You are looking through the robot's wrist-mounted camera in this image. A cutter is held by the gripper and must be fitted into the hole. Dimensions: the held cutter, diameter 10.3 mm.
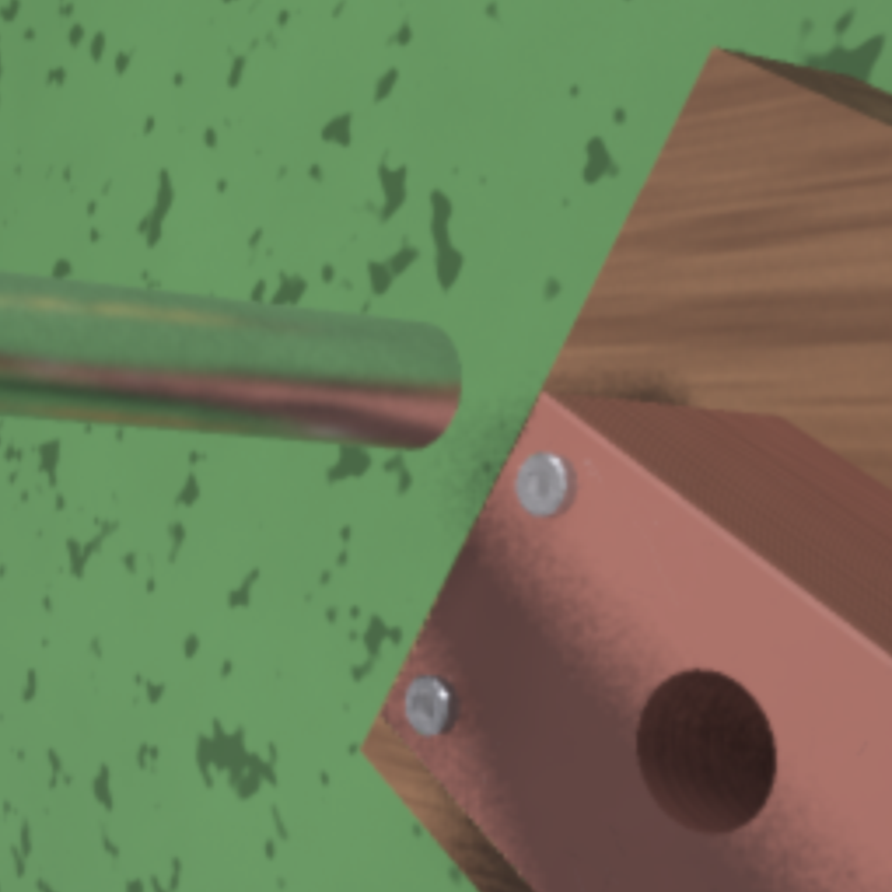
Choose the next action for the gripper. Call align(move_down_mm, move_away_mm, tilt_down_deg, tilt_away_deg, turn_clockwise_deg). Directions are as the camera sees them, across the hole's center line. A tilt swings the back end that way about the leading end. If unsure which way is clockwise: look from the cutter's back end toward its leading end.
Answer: align(26.0, -19.3, 0, 0, 0)
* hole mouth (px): (703, 751)
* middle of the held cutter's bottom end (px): (424, 387)
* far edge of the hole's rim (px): (636, 739)
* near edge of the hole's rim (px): (776, 763)
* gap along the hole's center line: 9 mm
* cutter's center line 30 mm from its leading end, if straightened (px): (101, 354)
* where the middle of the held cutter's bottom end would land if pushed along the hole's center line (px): (511, 396)
